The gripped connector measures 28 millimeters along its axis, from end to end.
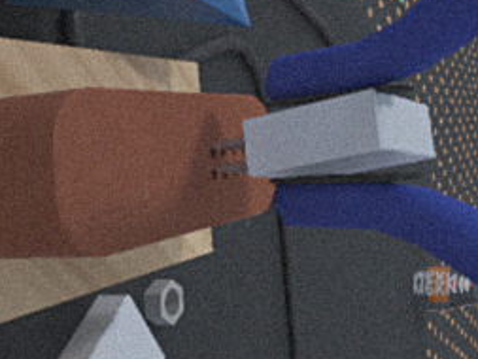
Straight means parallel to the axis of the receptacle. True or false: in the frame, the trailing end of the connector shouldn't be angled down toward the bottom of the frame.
False
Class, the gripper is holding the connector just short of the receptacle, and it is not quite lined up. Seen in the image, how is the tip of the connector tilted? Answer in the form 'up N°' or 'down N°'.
down 7°
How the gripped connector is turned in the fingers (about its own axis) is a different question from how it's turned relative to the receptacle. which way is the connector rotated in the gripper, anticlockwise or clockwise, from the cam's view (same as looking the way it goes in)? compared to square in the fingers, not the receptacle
clockwise
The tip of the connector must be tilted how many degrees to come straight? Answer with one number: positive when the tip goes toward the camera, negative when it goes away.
+8°
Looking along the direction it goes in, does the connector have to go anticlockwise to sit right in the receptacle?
Yes
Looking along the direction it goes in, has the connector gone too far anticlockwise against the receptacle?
No
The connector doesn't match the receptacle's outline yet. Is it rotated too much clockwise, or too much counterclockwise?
It's rotated too much clockwise.
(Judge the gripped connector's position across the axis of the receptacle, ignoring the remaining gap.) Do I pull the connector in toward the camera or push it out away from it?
Push it out away from the camera, 3.2 mm.
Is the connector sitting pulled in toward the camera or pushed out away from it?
Pulled in toward the camera, 3.2 mm.
